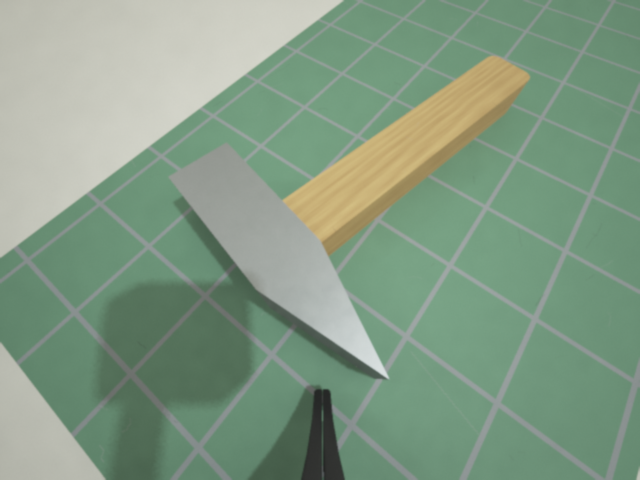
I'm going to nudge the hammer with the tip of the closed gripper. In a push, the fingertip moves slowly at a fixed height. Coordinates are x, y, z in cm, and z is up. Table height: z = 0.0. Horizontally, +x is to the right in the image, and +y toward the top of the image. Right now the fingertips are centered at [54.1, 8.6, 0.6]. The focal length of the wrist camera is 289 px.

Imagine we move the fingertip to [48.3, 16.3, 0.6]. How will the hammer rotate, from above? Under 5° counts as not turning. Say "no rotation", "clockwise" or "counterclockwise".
no rotation

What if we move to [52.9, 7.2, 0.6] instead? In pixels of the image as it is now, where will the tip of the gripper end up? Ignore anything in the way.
[287, 439]

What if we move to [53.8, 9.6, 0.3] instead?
[315, 363]
